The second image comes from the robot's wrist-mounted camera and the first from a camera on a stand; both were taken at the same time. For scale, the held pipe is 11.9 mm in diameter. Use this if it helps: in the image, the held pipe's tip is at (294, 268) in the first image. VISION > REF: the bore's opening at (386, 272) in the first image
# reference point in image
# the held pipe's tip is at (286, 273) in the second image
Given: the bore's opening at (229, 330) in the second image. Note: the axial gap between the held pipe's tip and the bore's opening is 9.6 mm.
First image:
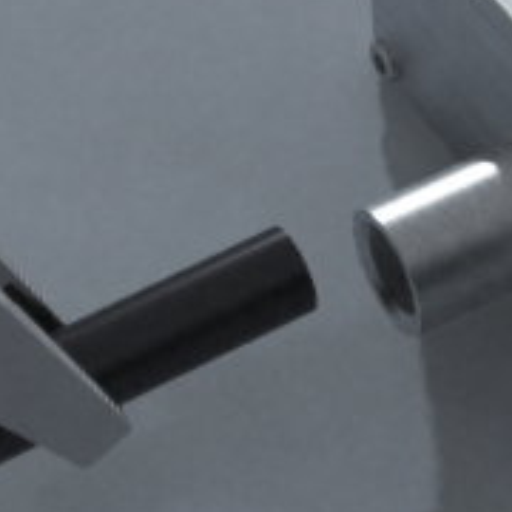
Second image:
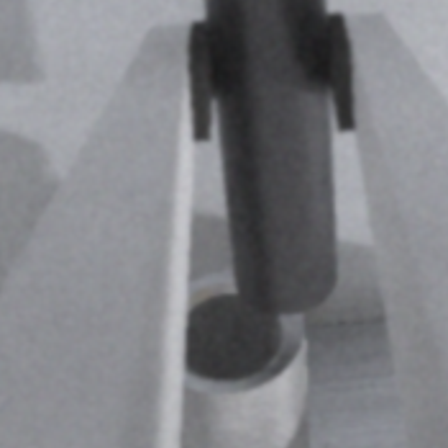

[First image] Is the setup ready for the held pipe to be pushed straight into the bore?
Not yet. Shift the held pipe 5.3 mm toward the bottom of the picture and 4.5 mm toward the viewer. Then slide it straight in.
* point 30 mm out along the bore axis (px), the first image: (177, 368)
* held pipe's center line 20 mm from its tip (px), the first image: (156, 335)
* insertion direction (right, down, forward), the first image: [0.89, -0.34, 0.31]
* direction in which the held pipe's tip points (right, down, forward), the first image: [0.88, -0.36, 0.31]
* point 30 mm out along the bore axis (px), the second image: (212, 159)
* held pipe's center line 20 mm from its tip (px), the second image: (277, 152)
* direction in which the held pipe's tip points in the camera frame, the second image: [-0.04, 0.74, 0.67]
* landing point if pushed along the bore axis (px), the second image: (289, 324)
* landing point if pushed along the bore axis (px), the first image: (359, 238)
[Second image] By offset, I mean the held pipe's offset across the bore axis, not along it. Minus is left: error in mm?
7.0 mm
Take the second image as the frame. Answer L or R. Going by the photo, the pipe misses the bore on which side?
R
